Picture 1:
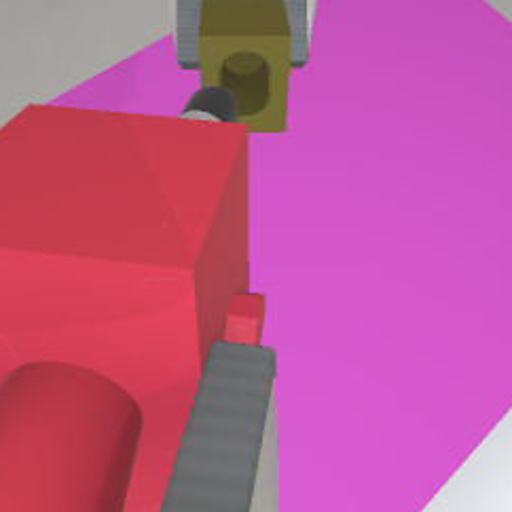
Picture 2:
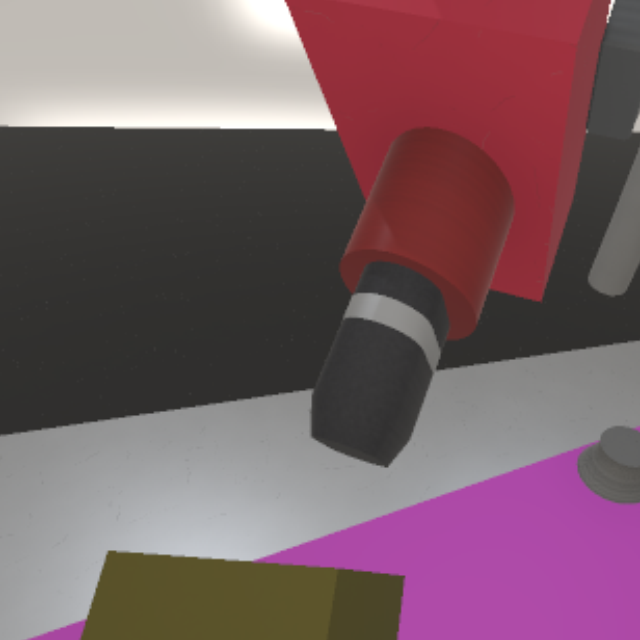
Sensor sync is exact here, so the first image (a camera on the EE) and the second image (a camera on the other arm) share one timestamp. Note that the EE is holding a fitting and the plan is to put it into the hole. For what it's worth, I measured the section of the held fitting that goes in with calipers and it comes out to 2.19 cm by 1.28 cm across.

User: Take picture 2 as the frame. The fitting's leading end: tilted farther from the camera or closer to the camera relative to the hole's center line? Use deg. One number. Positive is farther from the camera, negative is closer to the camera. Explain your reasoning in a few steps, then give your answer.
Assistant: Leading end at [351, 452]
50 mm back along its center line: [455, 181]
If it were straight, that would be at [394, 189]
The difference has a component of 32.3 px closer to the camera
At about 4.22 px/mm, that's 32.3 / 4.22 = 7.7 mm
Its rear end leans asin(7.7 / 50) = 9° that way, so its leading end points farther from the camera
Final answer: 9

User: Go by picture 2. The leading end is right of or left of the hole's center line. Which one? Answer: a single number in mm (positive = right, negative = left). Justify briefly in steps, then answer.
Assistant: Leading end at [351, 452], hole at [289, 565]
Gap along the axis ≈ 16.7 mm
Pushed straight in, it lands at [332, 569]
Its miss has a component of 43.1 px right
Scale that way ≈ 7.35 px/mm
Offset = 43.1 / 7.35 = 5.9 mm
Final answer: 5.9

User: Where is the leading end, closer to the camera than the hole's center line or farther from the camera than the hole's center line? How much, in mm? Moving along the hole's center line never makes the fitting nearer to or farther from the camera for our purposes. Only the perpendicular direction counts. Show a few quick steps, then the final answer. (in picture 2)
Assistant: Picture 2: leading end at [351, 452], hole at [289, 565]
Picture 1: leading end at [219, 112], hole at [245, 87]
Let g be the gap along the axis, d the offset away from picture 2's camera, and s the offset to the right in picture 2
s ≈ 5.9 mm
In picture 2 it looks 16.7 mm out along the axis: 1.0 g - 0.01 d = 16.7
In picture 1 it looks 6.5 mm out along the axis: 0.55 g + 0.79 d + 0.28 s = 6.5
Solving: g = 16.6 mm, d = -5.5 mm
Final answer: 5.5 mm closer

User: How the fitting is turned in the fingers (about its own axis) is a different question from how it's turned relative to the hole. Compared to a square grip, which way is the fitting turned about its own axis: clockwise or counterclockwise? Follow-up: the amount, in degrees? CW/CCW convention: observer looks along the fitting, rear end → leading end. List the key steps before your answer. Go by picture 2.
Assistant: Across its leading end, its midline runs from [322, 443] to [381, 462]
Square in the fingers, that would run from [322, 443] to [381, 462]
So it's rolled about 0°
Final answer: 0 degrees

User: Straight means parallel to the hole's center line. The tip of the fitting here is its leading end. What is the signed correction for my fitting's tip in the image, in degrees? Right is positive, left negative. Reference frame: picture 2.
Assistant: 11°

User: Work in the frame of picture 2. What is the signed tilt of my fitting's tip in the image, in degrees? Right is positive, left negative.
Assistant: -11°

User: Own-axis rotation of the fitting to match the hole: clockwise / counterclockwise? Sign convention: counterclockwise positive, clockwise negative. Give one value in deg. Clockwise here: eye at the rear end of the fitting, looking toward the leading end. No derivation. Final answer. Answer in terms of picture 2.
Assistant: -1
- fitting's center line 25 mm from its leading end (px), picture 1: [190, 170]
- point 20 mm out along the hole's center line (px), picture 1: [247, 127]
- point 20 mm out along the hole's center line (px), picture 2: [314, 434]
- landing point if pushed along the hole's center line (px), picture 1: [220, 79]
